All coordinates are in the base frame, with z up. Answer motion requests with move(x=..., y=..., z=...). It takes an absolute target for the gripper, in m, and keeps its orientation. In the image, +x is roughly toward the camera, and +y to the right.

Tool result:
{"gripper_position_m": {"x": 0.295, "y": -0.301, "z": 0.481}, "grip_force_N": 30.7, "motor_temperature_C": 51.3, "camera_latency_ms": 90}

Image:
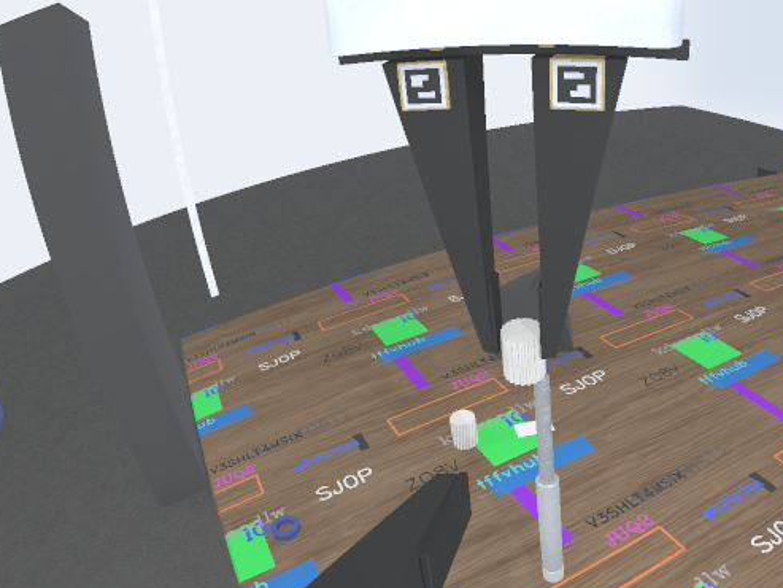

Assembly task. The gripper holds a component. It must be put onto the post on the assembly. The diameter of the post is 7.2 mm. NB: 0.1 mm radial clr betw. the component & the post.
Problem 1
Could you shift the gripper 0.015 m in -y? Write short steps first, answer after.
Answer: Now at {"x": 0.295, "y": -0.301, "z": 0.481}
Move by {"x": 0.000, "y": -0.015, "z": 0.000}
x: 0.295 + 0.000 = 0.295
y: -0.301 - 0.015 = -0.316
z: 0.481 + 0.000 = 0.481
Answer: move(x=0.295, y=-0.316, z=0.481)
